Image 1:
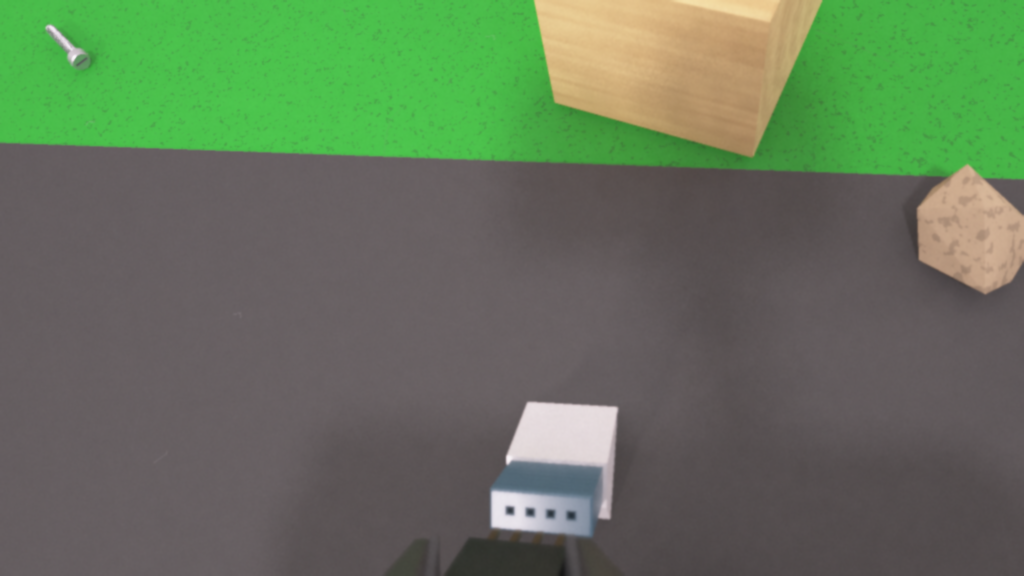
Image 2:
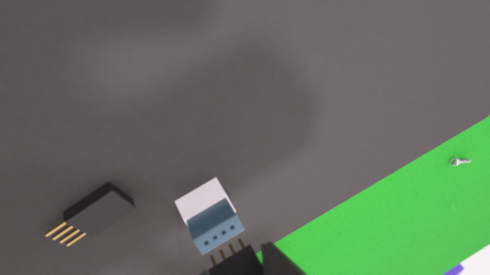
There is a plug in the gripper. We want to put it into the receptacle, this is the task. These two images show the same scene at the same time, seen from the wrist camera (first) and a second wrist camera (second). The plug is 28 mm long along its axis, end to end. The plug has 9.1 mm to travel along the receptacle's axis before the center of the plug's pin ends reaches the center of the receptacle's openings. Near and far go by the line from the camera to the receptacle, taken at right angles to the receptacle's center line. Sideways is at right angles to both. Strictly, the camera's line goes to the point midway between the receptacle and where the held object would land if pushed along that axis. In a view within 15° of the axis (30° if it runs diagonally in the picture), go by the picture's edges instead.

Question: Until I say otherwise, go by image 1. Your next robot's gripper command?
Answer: It's lined up and straight, so push it straight in.
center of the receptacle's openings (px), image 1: (540, 513)
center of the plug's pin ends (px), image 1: (529, 533)
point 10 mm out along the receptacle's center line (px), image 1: (529, 535)
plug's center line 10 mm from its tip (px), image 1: (516, 558)
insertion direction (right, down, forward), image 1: [0.22, -0.10, 0.97]
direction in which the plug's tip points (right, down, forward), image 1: [0.22, -0.10, 0.97]
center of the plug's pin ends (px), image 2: (225, 248)
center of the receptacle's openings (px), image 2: (219, 235)
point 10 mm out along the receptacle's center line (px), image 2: (225, 249)
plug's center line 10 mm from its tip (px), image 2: (233, 263)
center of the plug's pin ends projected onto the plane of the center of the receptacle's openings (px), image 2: (219, 235)
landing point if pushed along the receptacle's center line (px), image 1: (539, 512)
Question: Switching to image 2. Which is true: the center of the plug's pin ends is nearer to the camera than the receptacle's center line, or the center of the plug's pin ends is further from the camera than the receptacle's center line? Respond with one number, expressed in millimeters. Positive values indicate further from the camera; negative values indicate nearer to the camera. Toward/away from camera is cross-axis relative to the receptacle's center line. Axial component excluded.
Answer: 0
